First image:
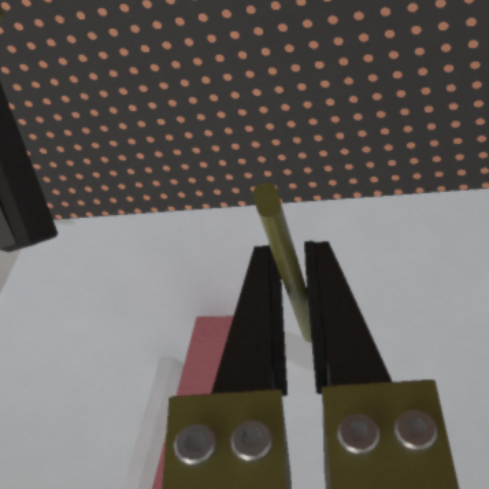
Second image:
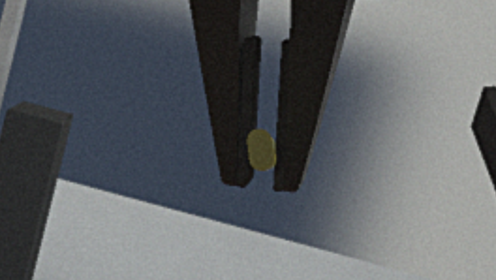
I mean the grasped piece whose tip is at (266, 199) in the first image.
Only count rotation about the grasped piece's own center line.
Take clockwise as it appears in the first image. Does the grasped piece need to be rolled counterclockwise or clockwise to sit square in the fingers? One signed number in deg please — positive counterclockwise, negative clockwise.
-12
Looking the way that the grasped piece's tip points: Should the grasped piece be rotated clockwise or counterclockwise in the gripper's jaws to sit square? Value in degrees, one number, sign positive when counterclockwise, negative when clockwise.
12
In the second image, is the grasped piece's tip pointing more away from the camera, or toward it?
Toward
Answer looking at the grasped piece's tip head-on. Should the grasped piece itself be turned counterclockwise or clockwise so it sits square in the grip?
Clockwise
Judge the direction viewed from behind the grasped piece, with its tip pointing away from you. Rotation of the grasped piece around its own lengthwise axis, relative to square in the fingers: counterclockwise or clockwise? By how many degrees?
Clockwise, 12°
